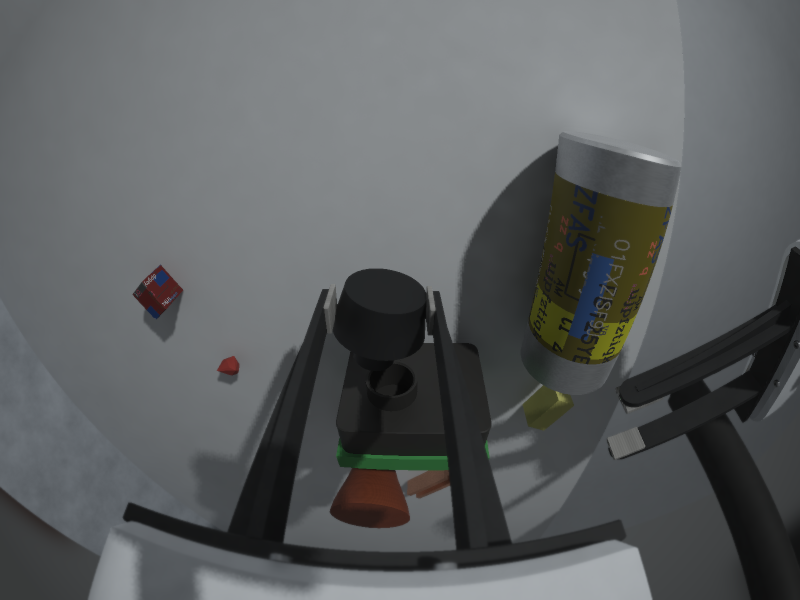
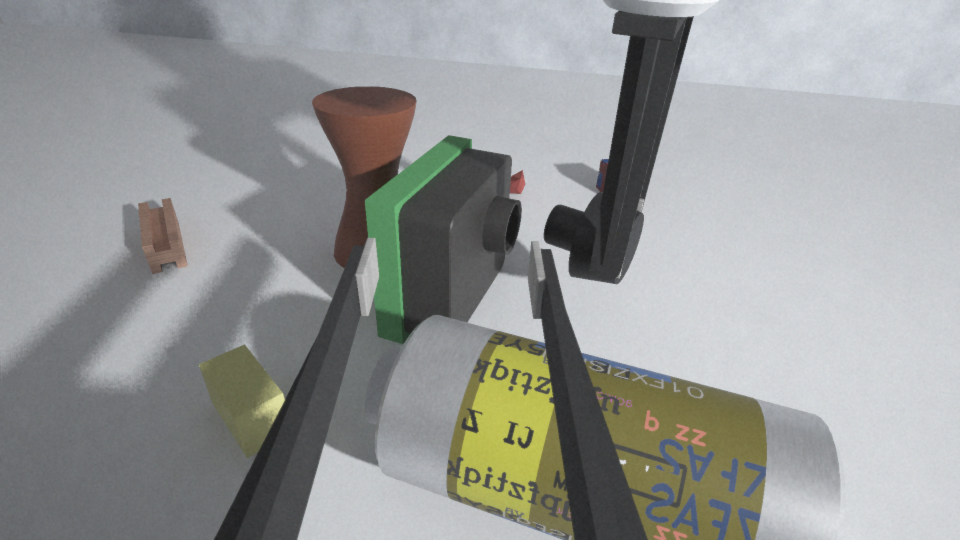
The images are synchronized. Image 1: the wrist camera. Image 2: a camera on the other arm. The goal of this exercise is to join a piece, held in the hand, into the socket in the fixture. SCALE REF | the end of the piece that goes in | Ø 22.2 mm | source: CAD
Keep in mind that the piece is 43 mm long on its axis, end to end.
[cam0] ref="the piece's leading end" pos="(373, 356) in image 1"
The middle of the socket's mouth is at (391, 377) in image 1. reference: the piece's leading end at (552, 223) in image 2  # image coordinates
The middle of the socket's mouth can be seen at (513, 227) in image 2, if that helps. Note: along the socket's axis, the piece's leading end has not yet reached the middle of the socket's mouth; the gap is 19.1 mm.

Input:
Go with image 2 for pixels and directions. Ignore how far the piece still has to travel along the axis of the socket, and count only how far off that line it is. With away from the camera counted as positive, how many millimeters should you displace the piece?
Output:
-6.3 mm
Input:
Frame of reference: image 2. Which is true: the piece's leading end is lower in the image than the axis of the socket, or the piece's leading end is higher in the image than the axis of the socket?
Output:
Higher
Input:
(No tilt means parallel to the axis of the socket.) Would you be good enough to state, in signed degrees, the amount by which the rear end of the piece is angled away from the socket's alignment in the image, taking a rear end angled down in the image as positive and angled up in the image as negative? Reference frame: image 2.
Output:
+6.4°
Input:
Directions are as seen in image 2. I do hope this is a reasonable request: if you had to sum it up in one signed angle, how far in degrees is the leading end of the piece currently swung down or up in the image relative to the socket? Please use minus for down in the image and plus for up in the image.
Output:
+6.4°
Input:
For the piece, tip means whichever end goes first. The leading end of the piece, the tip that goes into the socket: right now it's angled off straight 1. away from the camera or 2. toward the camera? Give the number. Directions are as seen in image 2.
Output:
1
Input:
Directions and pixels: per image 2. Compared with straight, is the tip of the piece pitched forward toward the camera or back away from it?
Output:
The tip is pitched back away from the camera.
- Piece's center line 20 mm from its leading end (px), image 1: (378, 328)
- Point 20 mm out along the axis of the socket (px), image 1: (390, 352)
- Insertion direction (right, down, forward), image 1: [0.02, 0.82, 0.57]
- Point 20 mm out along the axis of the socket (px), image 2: (549, 235)
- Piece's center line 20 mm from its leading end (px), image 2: (587, 235)
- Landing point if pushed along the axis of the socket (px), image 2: (518, 216)
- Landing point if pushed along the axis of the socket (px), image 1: (375, 380)
